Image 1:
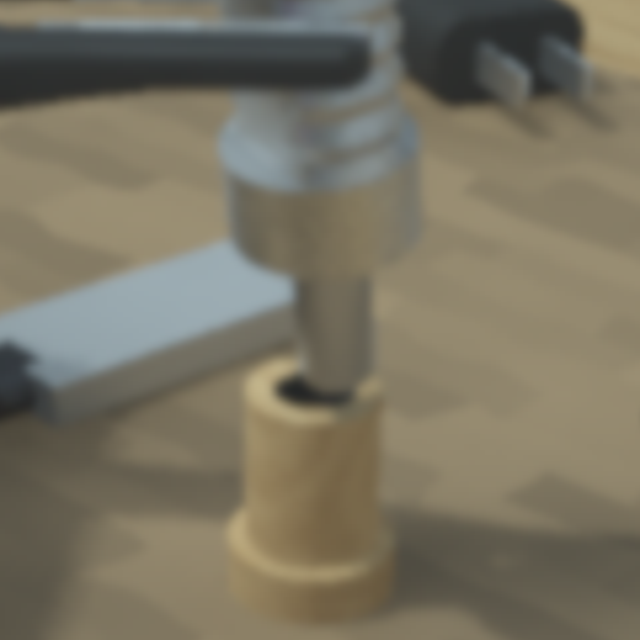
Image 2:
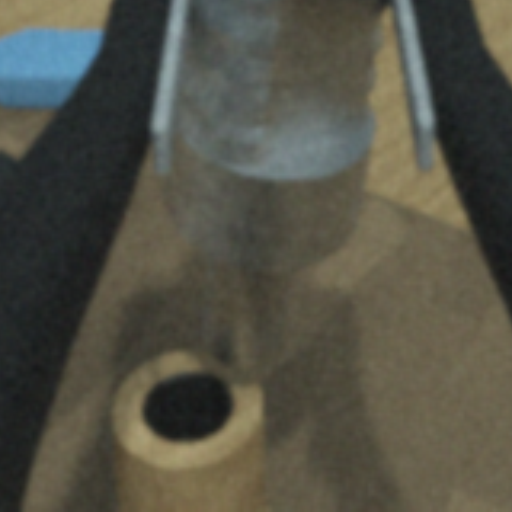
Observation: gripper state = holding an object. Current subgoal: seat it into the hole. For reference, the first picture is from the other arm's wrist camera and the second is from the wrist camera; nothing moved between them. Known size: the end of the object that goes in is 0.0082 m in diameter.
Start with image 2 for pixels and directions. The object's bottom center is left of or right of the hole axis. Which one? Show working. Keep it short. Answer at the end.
Bottom at (241, 338), hole at (188, 405)
Gap along the axis ≈ 5.3 mm
Pushed straight in, it lands at (242, 383)
Its miss has a component of 55.2 px right
Scale that way ≈ 9.93 px/mm
Offset = 55.2 / 9.93 = 5.6 mm
Final answer: right
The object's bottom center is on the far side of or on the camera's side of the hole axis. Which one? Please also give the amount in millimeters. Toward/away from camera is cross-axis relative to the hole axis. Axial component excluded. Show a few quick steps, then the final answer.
Image 2: bottom at (241, 338), hole at (188, 405)
Image 1: bottom at (339, 371), hole at (314, 390)
Let g be the gap along the axis, d the offset away from image 2's camera, and s the offset to the right in image 2
s ≈ 5.6 mm
In image 2 it looks 5.4 mm out along the axis: 0.73 g + 0.68 d - 0.02 s = 5.4
In image 1 it looks 2.5 mm across the axis (right is positive): 1.0 d + 0.02 s = 2.5
Solving: g = 5.3 mm, d = 2.4 mm
Final answer: far side, 2.4 mm
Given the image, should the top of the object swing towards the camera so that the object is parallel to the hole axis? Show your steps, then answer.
Bottom at (241, 338)
30 mm back along its center line: (276, 88)
If it were straight, that would be at (233, 71)
The difference has a component of 15.7 px towards the camera
At about 5.52 px/mm, that's 15.7 / 5.52 = 2.8 mm
Its top leans asin(2.8 / 30) = 5° that way, so its bottom points away from the camera
Final answer: no
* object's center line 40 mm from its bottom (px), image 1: (308, 19)
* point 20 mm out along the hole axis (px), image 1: (317, 220)
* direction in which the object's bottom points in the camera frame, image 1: [0.00, 0.72, 0.69]
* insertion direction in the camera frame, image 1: [-0.08, 0.81, 0.58]
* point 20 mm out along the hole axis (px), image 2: (180, 231)
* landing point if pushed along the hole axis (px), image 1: (338, 415)
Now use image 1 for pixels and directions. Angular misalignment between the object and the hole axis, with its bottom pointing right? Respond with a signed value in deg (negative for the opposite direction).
5
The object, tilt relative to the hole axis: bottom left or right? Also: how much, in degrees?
right, 5 degrees
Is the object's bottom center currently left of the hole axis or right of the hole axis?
right
